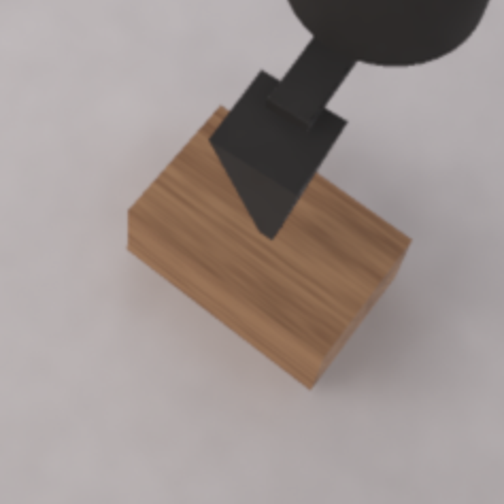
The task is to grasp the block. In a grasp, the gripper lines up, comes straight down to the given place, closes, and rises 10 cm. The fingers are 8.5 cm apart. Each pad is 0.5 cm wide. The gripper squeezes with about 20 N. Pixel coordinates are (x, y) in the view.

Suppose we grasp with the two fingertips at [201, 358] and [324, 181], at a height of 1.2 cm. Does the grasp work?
Yes
